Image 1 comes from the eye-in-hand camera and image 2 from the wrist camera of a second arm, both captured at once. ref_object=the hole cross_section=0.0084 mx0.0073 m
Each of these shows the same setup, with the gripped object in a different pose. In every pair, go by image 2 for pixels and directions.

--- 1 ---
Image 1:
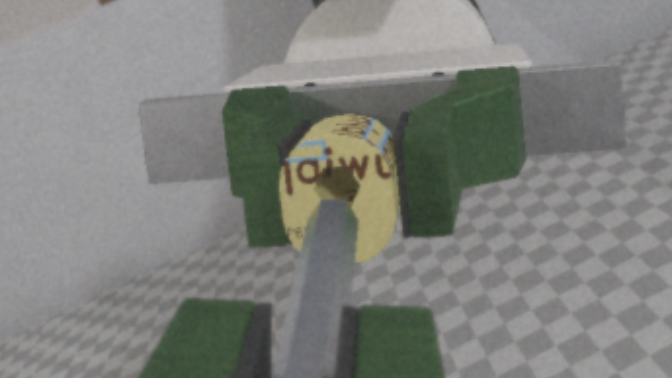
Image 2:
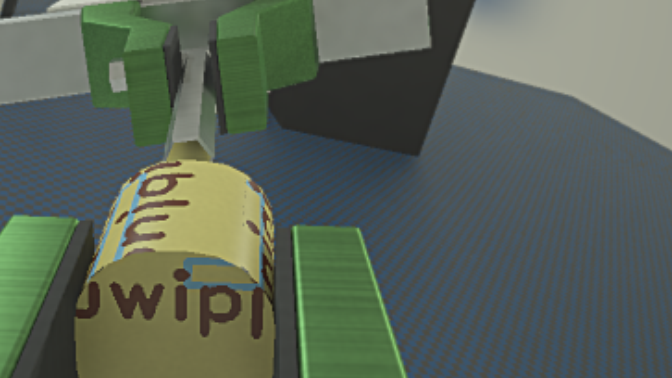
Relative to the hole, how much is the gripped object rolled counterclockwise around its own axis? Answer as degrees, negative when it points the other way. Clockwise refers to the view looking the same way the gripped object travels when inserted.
-8

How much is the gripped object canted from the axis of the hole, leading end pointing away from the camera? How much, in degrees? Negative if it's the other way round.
-10
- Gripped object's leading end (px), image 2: (188, 160)
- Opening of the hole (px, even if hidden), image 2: (190, 225)

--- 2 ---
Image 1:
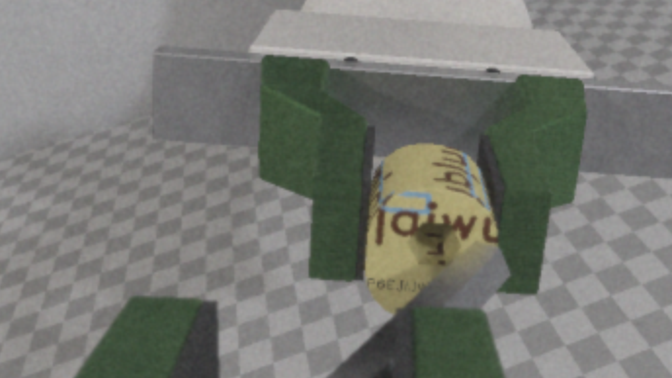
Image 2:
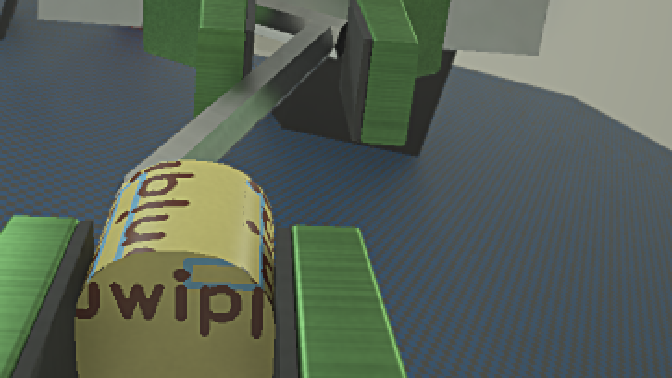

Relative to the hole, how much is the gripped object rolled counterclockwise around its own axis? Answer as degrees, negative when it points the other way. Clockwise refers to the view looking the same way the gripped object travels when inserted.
2

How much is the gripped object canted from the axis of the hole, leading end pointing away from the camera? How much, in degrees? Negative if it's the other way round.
13
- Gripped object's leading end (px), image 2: (134, 205)
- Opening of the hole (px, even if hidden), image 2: (190, 225)

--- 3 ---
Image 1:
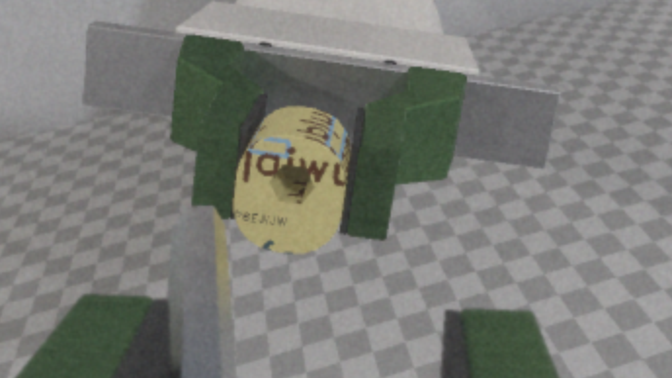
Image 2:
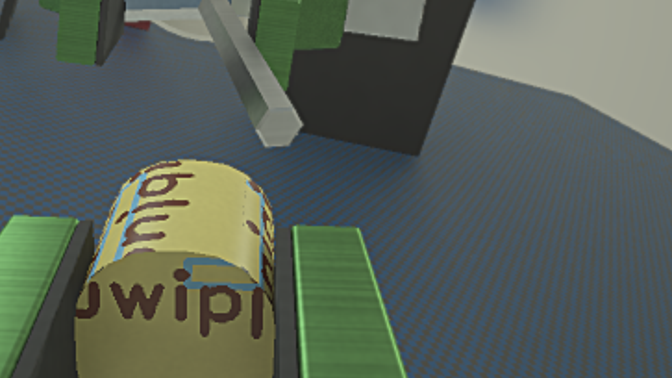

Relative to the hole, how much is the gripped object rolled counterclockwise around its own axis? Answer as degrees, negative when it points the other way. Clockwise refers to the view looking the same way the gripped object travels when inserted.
2

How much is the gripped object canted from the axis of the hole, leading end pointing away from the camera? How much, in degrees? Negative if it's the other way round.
1
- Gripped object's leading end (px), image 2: (280, 128)
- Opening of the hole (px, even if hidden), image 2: (190, 225)
